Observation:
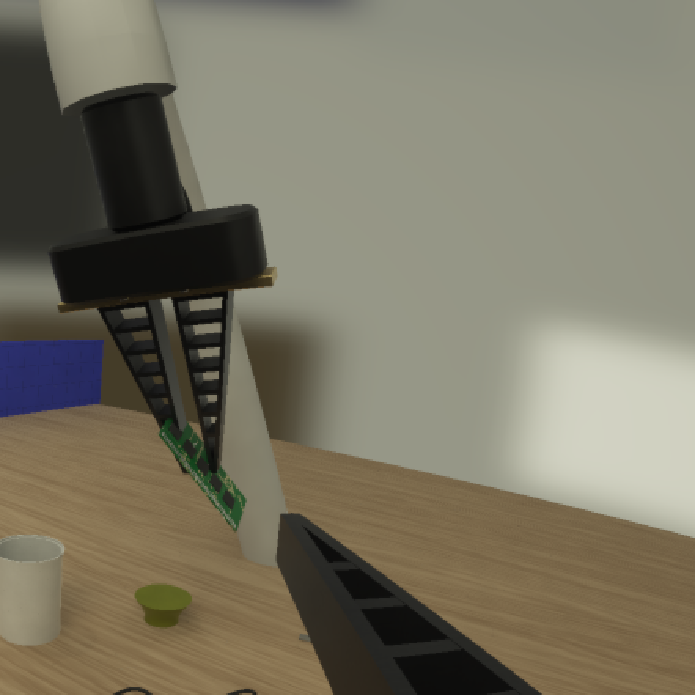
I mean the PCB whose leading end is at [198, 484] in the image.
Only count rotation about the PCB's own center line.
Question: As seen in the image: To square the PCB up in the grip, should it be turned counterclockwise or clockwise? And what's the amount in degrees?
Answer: clockwise, 26°
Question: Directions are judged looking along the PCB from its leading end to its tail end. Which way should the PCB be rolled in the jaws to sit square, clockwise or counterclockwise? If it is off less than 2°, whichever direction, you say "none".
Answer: clockwise
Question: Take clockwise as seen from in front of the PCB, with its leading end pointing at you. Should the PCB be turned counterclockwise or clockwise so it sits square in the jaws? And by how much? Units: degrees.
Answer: clockwise, 26°
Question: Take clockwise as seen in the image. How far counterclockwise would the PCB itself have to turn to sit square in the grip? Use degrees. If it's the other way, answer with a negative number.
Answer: -26
